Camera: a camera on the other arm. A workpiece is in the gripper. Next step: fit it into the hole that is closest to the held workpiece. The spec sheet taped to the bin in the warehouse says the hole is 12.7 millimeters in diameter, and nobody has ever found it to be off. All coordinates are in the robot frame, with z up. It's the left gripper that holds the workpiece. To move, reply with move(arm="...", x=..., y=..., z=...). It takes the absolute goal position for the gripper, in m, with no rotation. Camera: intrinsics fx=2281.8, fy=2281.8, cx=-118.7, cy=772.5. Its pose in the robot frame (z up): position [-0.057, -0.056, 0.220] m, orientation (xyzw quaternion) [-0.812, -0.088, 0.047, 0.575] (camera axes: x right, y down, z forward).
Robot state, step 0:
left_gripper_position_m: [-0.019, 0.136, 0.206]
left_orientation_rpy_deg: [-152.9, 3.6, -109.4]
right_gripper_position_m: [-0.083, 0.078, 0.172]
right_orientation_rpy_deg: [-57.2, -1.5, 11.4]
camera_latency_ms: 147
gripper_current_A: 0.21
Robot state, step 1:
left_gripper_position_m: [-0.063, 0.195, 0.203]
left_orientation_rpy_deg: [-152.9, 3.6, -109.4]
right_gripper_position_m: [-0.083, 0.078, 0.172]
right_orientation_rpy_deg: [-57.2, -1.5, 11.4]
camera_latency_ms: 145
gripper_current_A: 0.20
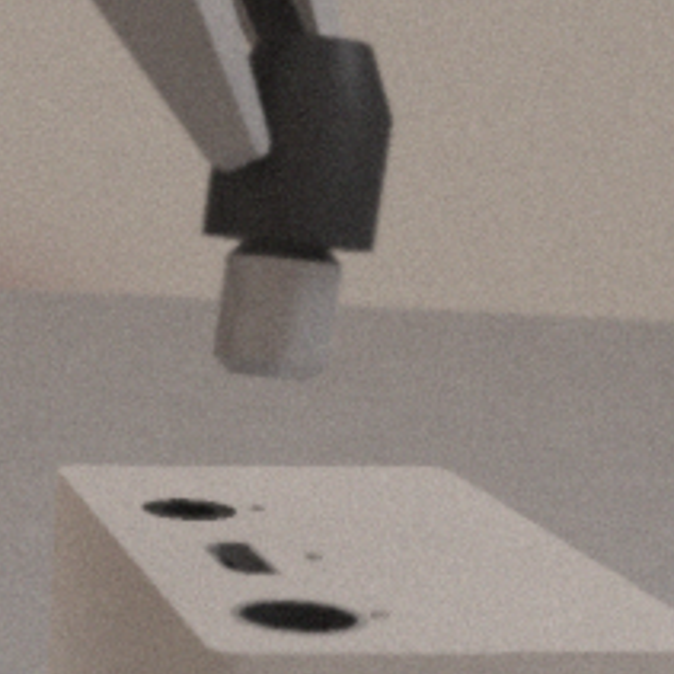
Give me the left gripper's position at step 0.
[-0.019, 0.136, 0.206]

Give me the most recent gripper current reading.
0.20 A

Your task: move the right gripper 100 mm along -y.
move(arm="right", x=-0.083, y=-0.022, z=0.172)
